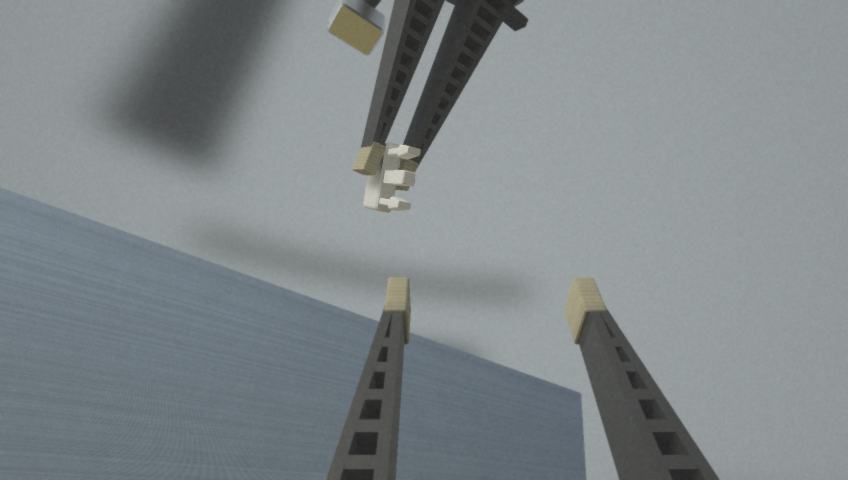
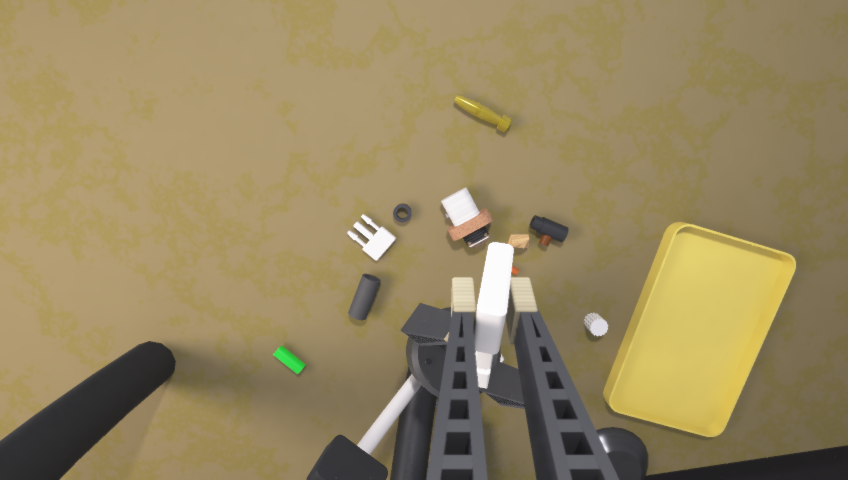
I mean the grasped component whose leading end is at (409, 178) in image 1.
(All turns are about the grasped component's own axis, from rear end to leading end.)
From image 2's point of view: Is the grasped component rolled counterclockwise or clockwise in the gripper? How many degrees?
Clockwise, 12 degrees
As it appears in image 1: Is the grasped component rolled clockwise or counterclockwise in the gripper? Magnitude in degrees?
Counterclockwise, 12 degrees
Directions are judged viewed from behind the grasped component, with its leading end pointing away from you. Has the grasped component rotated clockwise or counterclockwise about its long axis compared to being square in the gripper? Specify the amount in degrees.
Clockwise, 12 degrees
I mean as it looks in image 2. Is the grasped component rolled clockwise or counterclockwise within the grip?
Clockwise
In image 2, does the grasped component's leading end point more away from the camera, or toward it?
Away
